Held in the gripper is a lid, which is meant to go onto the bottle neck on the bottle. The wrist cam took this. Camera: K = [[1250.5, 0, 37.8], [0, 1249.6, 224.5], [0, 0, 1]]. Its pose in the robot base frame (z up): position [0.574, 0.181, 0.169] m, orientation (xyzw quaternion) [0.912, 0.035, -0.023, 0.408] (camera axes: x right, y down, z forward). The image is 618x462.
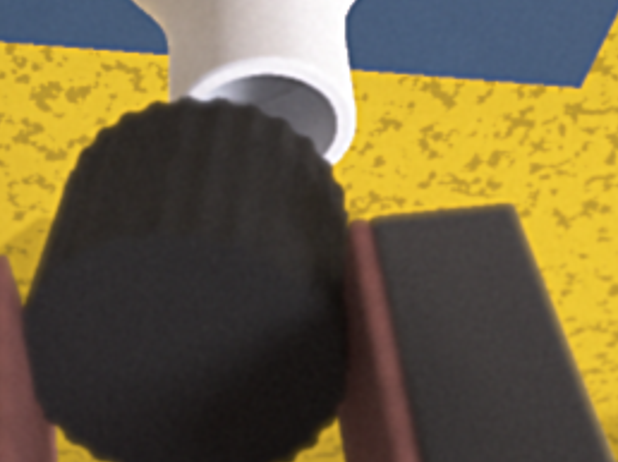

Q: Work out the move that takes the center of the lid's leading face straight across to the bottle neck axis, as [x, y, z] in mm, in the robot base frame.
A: [4.8, -0.2, 0.0]
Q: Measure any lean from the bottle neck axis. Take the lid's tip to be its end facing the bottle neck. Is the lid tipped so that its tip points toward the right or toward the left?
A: Its tip points toward the right.
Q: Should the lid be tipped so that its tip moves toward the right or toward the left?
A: Its tip should move toward the left.
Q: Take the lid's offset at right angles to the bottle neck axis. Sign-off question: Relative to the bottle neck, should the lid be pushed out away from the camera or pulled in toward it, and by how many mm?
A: Out away from the camera, 1.1 mm
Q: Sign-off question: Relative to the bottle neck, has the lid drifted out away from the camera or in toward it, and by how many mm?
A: In toward the camera, 1.1 mm
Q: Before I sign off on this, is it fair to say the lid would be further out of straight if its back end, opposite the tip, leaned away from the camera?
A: No
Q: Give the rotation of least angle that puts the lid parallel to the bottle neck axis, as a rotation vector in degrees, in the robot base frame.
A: [12, 8, 0]
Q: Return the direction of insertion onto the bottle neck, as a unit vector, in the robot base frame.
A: [0.00, 0.00, -1.00]
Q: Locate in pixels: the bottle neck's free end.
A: (261, 130)
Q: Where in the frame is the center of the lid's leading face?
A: (202, 221)
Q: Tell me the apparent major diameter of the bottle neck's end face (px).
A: 186 px
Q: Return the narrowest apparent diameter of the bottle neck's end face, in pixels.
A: 132 px
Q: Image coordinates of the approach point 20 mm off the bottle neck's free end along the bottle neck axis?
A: (276, 336)
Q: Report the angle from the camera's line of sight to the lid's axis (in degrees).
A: 34.8 degrees
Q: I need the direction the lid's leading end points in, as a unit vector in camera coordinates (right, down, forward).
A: [0.20, -0.57, 0.80]
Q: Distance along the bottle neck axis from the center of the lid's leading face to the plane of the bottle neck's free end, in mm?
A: 10.2 mm
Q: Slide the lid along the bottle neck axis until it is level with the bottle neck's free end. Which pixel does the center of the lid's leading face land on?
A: (200, 123)
